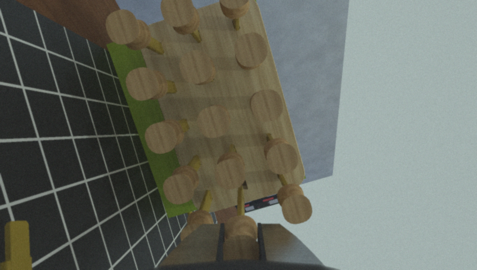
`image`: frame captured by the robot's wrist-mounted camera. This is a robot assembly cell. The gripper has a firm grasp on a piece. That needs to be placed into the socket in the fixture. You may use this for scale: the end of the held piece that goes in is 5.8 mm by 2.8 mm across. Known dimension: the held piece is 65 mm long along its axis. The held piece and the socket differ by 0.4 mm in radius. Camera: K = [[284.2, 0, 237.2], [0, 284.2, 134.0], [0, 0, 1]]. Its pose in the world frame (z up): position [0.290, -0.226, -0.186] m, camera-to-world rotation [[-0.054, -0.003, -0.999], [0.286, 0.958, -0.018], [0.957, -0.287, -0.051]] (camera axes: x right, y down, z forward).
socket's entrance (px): (244, 185)
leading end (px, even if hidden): (240, 190)
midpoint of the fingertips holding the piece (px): (240, 235)
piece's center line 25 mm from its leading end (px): (241, 207)
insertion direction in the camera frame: [0.01, -0.14, 0.99]
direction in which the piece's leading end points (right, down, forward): [0.01, -0.14, 0.99]
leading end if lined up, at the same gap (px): (244, 196)
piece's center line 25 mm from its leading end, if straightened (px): (241, 207)
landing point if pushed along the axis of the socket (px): (240, 179)
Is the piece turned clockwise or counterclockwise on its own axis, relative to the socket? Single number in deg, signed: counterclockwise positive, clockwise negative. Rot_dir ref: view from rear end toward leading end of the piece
-6
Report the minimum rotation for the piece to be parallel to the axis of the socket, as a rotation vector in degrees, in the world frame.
[0, 0, 0]
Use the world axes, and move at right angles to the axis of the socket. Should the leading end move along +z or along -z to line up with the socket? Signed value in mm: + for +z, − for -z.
0.9
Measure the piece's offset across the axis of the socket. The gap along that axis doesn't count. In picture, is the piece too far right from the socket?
No
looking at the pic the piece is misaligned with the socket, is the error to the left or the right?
to the left
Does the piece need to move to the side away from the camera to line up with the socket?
Yes
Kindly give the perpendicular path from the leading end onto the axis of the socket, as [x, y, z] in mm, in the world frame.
[-0.7, 4.3, 0.9]
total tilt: 0°
